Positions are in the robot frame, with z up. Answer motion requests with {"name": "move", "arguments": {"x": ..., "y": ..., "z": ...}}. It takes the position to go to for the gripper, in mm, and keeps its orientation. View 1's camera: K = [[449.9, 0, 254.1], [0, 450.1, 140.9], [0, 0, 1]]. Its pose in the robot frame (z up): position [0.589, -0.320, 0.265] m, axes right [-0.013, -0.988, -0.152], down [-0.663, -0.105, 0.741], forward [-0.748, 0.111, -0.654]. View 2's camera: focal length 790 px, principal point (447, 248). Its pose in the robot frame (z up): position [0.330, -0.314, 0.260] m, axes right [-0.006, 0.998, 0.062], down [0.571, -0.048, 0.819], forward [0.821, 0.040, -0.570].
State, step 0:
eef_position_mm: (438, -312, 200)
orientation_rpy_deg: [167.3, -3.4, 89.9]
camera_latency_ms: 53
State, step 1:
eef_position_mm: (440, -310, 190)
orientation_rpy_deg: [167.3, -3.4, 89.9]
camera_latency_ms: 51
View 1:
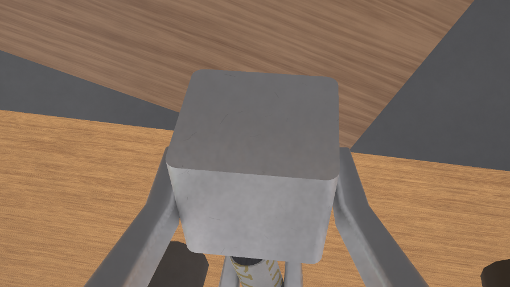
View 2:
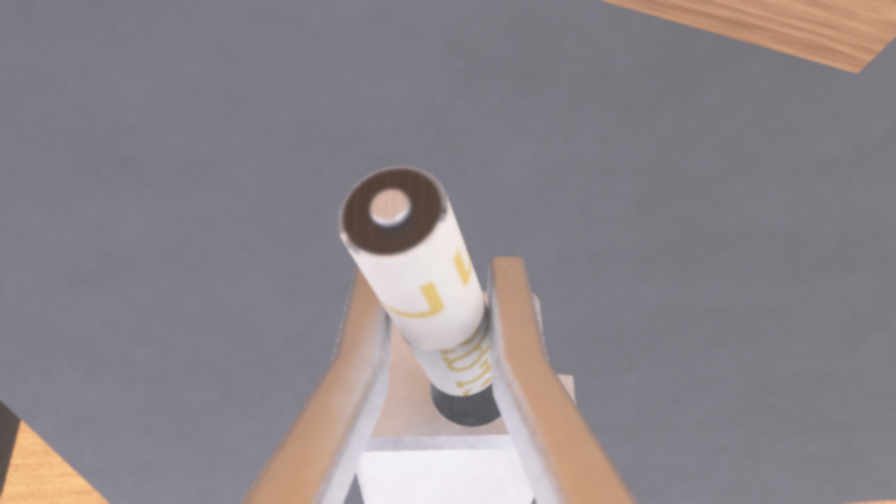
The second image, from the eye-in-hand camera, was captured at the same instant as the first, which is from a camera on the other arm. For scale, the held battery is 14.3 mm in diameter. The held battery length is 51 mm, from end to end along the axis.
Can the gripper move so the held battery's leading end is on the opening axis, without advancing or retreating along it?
{"name": "move", "arguments": {"x": 440, "y": -308, "z": 190}}
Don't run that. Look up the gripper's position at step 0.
(438, -312, 200)
